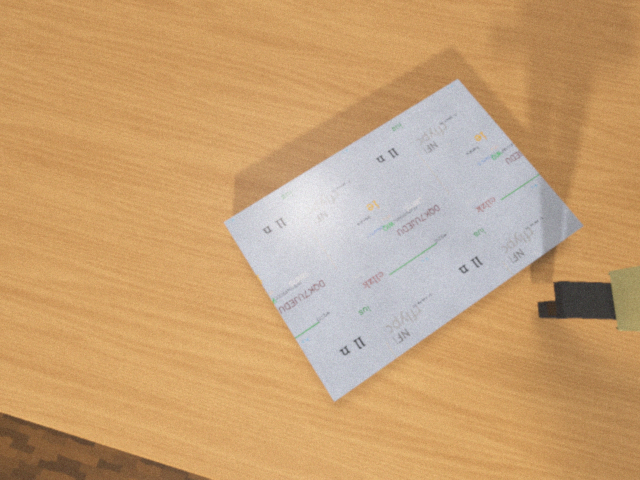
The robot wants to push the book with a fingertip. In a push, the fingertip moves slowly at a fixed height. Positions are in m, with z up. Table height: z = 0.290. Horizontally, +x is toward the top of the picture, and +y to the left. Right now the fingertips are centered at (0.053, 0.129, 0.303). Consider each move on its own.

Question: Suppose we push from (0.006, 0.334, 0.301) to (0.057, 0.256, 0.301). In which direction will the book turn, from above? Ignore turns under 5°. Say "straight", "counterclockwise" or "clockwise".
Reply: counterclockwise

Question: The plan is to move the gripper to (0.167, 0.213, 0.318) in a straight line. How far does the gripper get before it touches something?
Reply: About 0.025 m

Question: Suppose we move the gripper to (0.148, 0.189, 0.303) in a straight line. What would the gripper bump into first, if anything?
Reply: The book

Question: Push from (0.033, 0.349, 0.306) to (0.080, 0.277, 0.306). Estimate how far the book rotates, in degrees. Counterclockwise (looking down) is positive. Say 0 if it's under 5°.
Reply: 0

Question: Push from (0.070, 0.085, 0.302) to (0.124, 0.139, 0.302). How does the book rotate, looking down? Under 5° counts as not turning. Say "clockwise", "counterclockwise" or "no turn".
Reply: counterclockwise

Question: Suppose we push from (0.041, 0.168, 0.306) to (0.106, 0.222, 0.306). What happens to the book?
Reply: It slides along with almost no turn.

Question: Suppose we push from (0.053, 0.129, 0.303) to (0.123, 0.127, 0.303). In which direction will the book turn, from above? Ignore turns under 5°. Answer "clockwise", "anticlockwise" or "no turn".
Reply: anticlockwise

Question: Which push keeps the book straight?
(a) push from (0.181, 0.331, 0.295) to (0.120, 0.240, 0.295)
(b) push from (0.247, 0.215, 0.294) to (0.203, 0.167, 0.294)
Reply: (a)

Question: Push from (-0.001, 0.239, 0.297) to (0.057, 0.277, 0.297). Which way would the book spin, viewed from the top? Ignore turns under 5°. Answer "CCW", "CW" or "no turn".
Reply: CW

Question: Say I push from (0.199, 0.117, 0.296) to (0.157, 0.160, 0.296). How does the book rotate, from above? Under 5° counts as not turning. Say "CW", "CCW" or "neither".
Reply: neither

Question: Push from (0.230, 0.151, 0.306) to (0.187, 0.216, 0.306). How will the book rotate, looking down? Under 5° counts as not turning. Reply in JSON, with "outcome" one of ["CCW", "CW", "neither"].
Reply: {"outcome": "CCW"}

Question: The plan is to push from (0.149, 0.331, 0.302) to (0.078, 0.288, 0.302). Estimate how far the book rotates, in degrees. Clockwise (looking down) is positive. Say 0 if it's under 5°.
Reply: -27

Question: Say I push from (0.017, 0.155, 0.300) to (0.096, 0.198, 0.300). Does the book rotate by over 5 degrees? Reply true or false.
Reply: true
